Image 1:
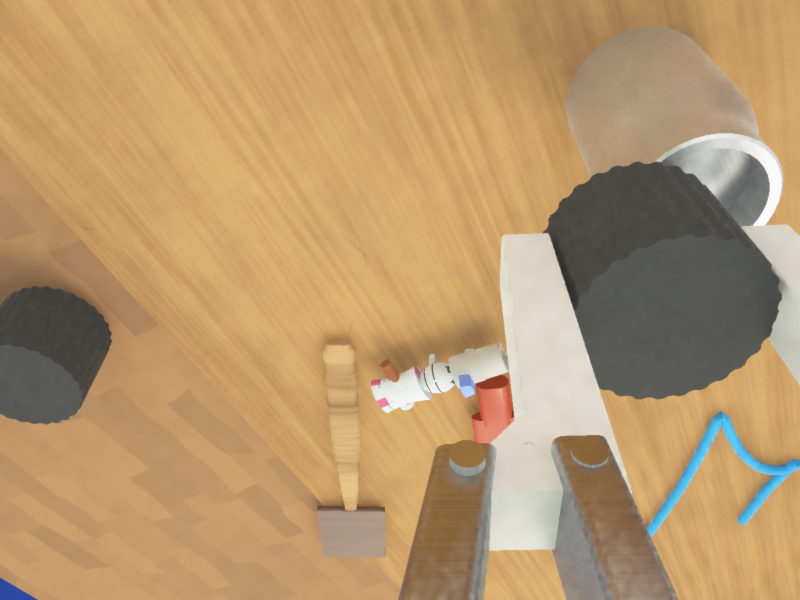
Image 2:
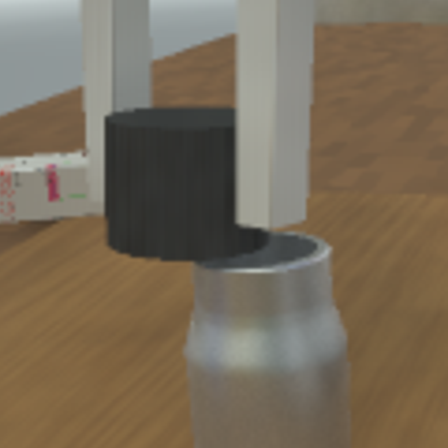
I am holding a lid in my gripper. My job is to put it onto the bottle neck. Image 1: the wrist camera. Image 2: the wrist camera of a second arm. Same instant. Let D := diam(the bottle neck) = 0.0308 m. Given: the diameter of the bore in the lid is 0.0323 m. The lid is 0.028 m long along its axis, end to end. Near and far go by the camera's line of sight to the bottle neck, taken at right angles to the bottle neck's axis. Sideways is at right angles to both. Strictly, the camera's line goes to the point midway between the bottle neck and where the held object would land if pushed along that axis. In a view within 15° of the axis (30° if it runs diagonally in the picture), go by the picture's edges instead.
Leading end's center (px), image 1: [627, 242]
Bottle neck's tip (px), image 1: [704, 204]
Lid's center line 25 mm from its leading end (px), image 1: [667, 315]
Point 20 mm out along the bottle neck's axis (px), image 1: [741, 263]
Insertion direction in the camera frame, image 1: [0.01, -0.64, 0.77]
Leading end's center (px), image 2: [188, 239]
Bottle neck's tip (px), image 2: [260, 249]
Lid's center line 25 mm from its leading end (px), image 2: [188, 128]
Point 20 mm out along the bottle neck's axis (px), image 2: [255, 160]
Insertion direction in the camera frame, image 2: [0.01, 0.94, 0.35]
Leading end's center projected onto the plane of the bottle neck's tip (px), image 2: [189, 248]
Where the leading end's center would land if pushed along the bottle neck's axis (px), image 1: [625, 237]
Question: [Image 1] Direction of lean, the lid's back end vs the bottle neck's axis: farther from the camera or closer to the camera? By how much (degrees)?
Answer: Closer, 2 degrees
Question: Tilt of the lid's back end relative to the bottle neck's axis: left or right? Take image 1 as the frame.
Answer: Right
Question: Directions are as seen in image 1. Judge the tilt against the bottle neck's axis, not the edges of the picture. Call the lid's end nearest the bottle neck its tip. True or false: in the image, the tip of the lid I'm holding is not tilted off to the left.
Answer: False
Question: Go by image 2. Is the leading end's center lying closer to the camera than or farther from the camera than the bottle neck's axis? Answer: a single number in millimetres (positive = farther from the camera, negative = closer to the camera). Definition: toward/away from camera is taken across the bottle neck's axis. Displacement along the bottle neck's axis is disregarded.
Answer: 4
